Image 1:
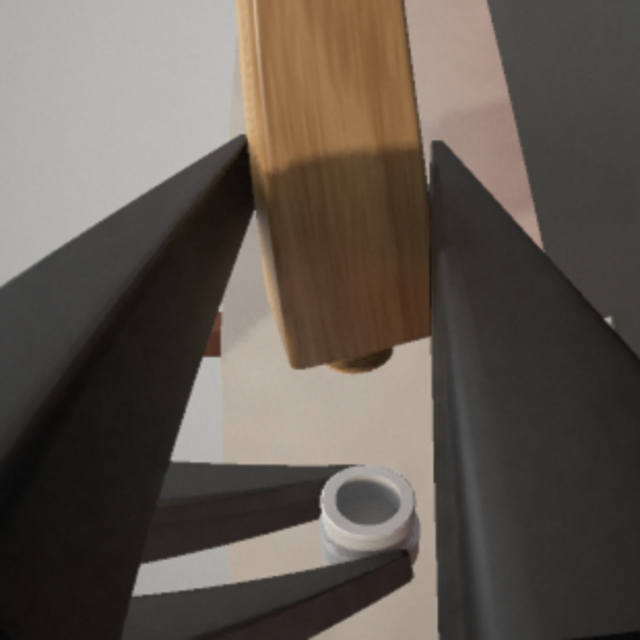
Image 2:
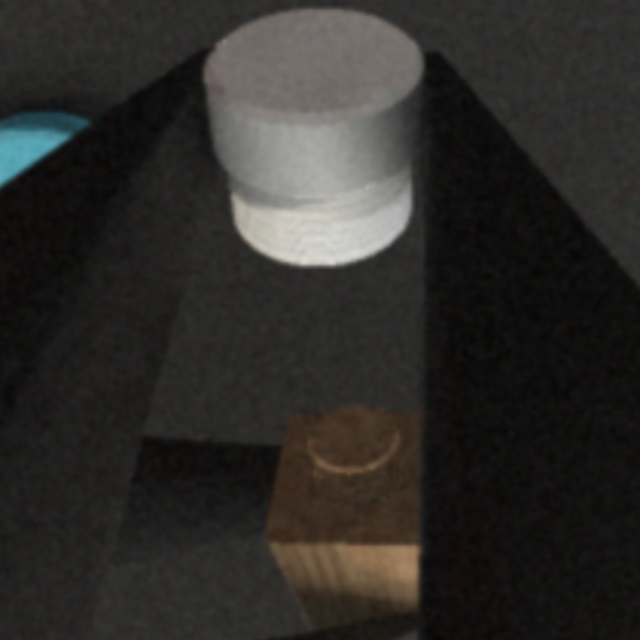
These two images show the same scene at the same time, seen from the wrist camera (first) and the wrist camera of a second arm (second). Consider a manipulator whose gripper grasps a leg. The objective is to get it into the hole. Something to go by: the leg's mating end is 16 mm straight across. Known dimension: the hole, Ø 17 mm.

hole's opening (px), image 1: (368,499)
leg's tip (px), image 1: (357,352)
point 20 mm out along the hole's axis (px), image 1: (366,450)
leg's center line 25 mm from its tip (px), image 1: (342,249)
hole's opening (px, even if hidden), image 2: (322,207)
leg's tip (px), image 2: (352,435)
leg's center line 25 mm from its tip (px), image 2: (372,522)
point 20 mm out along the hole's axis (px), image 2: (330,310)
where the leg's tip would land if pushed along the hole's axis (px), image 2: (337,211)
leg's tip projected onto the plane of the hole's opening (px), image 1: (363,493)
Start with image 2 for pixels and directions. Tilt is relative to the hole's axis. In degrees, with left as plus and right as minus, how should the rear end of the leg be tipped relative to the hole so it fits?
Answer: +5°
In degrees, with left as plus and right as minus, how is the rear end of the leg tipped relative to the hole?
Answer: -5°
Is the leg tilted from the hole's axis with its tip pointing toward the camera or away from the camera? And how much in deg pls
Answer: away, 5°
